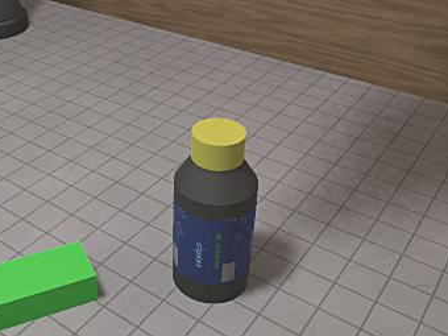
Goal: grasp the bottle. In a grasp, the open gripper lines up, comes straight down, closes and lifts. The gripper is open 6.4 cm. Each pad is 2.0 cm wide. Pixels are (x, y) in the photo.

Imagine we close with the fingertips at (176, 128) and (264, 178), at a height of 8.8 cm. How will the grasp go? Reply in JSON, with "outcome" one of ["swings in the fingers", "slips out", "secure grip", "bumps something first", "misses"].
{"outcome": "secure grip"}
